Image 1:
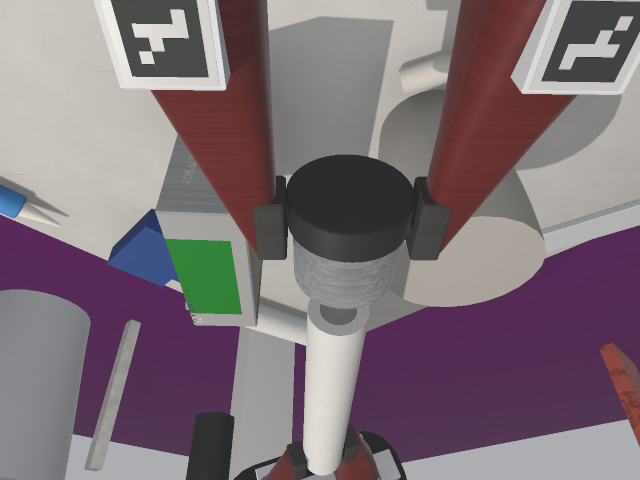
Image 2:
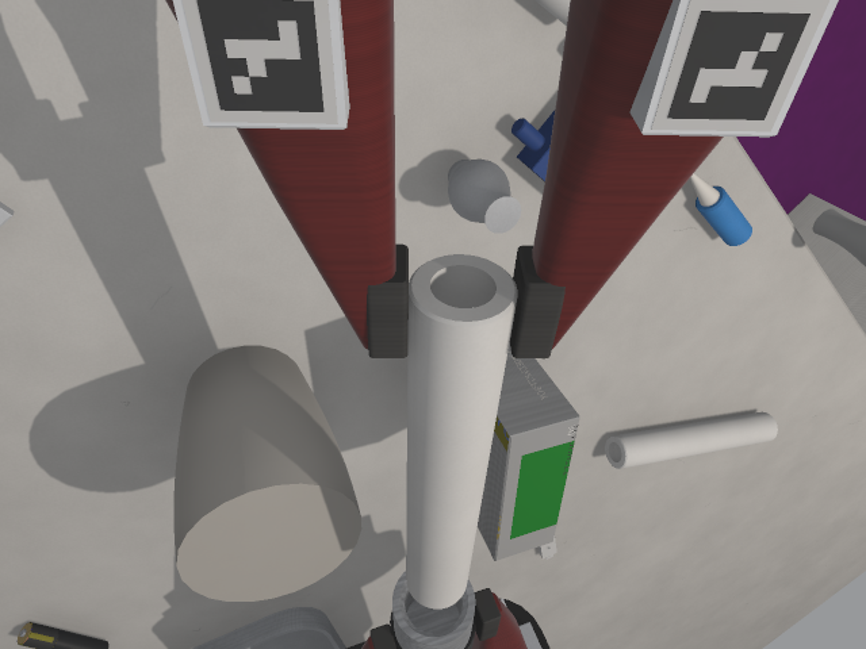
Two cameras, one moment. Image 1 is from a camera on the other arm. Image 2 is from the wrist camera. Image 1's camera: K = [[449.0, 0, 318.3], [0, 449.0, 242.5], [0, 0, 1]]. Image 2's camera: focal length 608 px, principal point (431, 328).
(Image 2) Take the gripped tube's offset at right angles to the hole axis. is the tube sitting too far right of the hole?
yes

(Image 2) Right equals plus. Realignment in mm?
-0.7 mm
